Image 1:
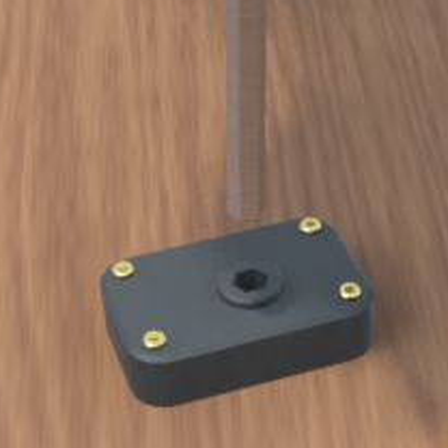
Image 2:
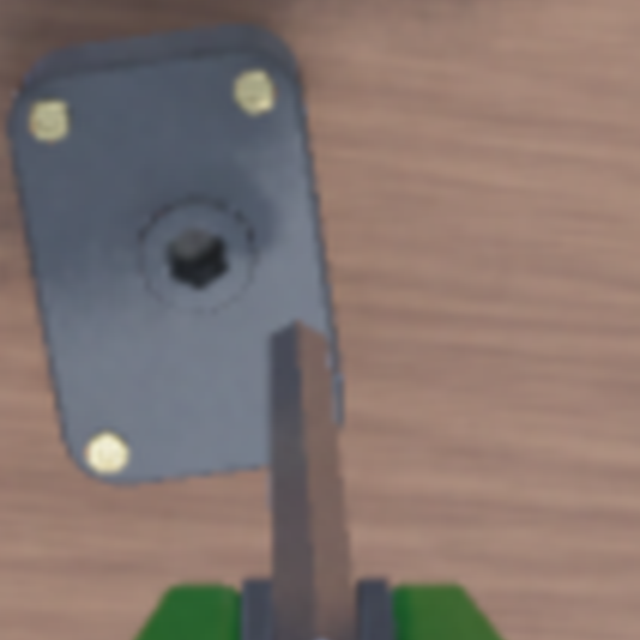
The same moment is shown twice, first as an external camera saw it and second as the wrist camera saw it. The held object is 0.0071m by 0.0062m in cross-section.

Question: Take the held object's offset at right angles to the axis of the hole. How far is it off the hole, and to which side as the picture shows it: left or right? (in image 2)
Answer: 11 mm to the right
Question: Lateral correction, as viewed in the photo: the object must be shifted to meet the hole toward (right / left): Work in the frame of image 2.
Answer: Left
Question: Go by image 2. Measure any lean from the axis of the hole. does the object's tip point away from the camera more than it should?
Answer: yes
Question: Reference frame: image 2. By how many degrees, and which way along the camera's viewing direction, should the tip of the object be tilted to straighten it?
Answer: 3° toward the camera
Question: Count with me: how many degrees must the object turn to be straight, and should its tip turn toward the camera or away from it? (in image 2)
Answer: 3 degrees, toward the camera.
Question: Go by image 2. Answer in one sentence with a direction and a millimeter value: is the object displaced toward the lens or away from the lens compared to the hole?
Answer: It is displaced 2 mm away from the lens.
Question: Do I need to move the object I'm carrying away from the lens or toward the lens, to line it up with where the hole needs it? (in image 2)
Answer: I need to move it toward the lens.
